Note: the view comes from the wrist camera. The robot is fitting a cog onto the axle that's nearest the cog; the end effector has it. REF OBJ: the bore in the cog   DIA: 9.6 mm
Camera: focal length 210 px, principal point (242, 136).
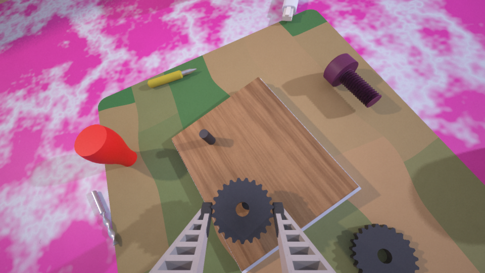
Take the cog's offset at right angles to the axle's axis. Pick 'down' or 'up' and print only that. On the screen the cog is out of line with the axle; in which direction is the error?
down
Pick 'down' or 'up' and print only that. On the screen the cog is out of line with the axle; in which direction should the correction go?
up
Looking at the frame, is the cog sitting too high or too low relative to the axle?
Too low
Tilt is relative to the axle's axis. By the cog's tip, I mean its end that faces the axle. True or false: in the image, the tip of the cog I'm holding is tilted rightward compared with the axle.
False
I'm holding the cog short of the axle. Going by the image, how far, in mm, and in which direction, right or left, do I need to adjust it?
2.5 mm, right
